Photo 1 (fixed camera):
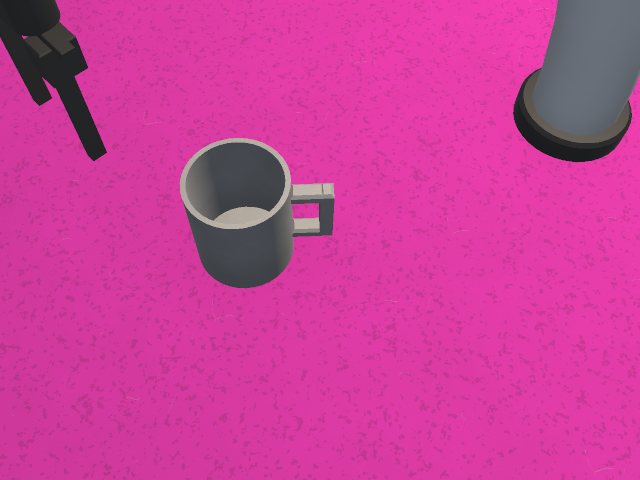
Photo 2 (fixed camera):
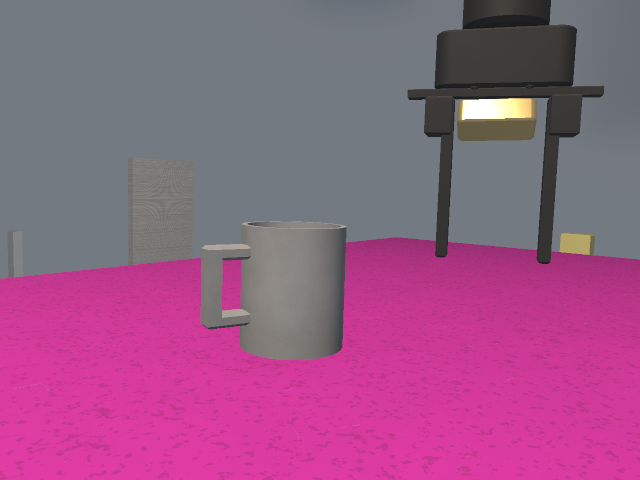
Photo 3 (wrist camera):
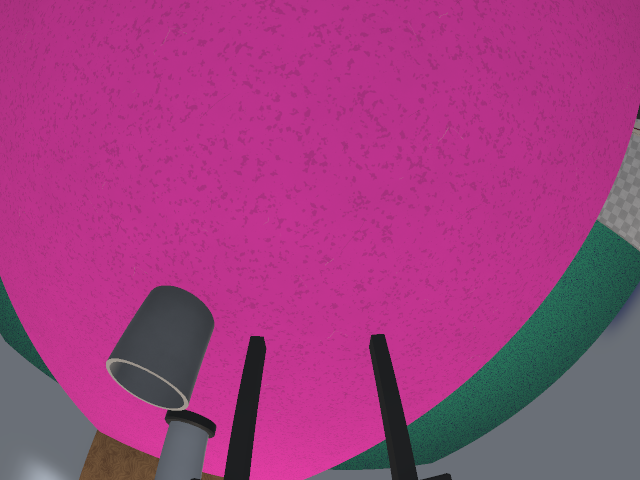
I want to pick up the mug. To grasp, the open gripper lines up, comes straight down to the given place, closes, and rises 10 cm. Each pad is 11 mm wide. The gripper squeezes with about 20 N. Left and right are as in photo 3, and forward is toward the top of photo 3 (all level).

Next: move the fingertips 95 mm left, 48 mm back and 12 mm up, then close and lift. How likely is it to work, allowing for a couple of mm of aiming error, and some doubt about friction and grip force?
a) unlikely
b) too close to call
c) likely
c
